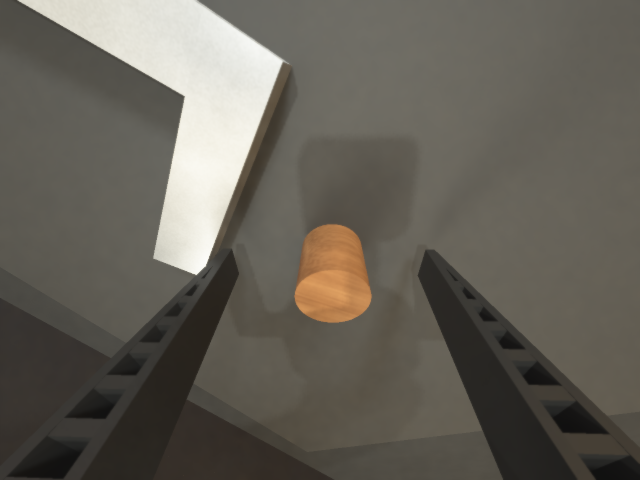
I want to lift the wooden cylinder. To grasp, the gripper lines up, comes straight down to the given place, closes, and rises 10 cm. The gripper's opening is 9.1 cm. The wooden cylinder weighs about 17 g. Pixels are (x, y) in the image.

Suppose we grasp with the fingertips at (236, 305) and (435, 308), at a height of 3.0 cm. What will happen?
It's held firmly, and lifts cleanly.
